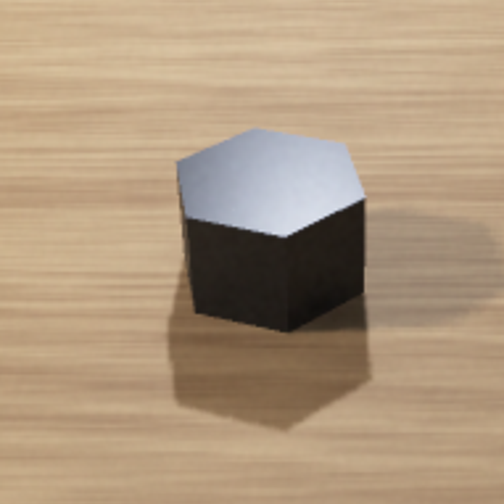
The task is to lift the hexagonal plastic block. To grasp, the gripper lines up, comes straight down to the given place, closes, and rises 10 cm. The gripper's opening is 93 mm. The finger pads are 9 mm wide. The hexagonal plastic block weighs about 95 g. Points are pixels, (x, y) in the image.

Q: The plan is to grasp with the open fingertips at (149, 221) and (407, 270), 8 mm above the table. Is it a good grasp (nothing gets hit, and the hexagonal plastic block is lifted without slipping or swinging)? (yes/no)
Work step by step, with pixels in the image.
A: Way in: clear.
The fingers overlap it by 30 mm from their tips.
Width at the pads: 64 mm
Once gripped, the pads press on it about 30° from head-on.
Weight: about 95 g
Center of mass: (270, 227), 5 mm horizontally from the middle of where it's gripped
The pads can hold that.
Answer: yes
